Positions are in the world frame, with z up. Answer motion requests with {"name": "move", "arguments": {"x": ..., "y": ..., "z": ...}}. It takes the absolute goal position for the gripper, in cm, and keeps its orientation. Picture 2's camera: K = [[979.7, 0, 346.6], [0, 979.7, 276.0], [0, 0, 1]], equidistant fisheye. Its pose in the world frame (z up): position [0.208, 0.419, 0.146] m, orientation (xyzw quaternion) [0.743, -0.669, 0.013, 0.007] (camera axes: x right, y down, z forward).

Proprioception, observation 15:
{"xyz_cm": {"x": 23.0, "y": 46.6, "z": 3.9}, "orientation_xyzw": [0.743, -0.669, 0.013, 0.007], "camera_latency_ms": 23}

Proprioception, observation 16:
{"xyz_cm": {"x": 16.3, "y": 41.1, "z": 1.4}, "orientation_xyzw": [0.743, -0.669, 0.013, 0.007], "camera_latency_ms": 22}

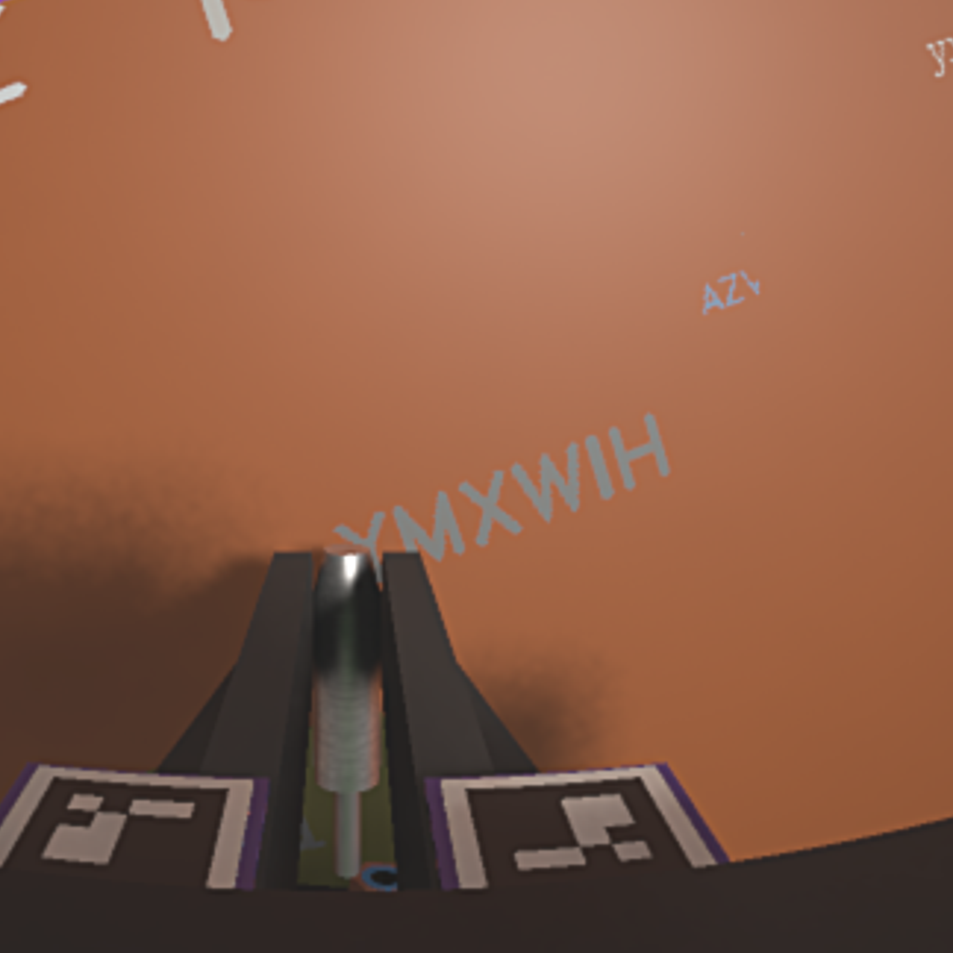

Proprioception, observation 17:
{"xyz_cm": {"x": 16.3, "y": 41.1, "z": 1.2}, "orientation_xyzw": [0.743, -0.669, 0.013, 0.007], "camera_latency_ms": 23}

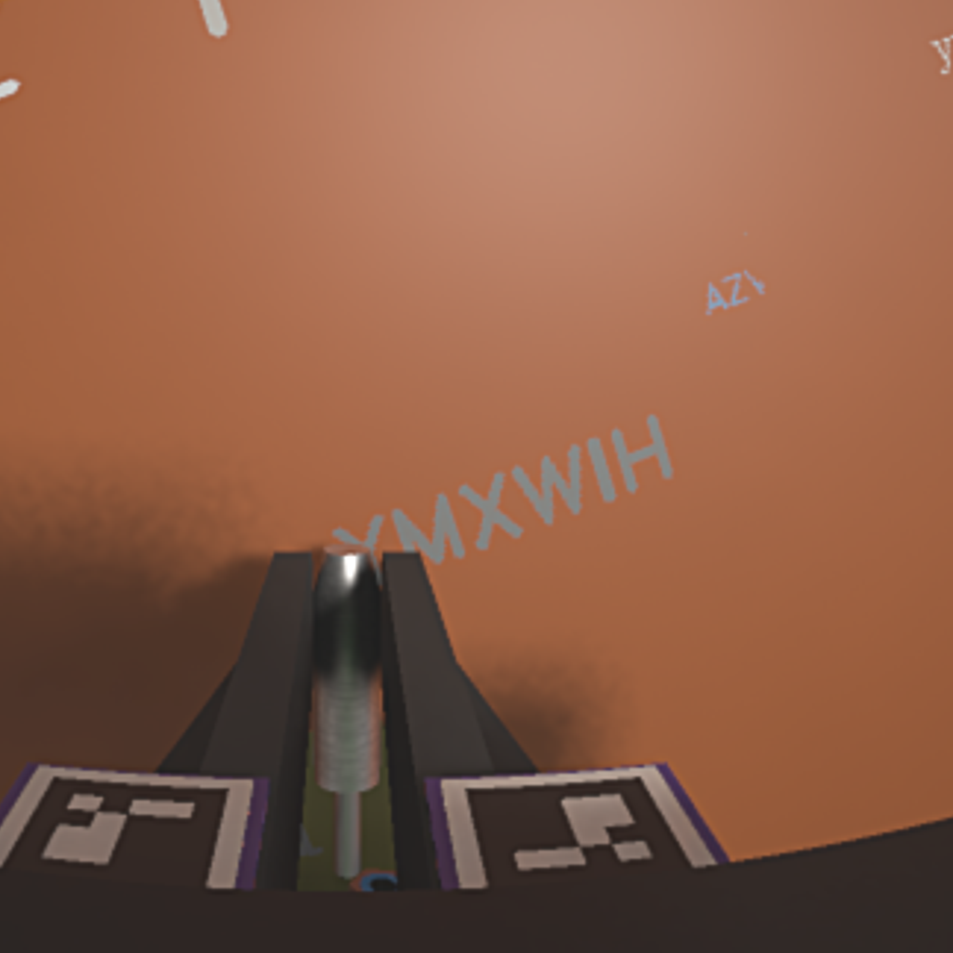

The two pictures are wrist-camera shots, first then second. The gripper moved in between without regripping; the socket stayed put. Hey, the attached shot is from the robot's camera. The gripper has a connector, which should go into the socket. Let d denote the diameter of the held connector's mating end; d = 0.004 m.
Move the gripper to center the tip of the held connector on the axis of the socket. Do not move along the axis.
{"name": "move", "arguments": {"x": 16.3, "y": 40.5, "z": 1.1}}

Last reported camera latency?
23 ms

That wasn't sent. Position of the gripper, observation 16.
{"x": 16.3, "y": 41.1, "z": 1.4}

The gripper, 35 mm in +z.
{"name": "move", "arguments": {"x": 16.3, "y": 41.1, "z": 4.7}}
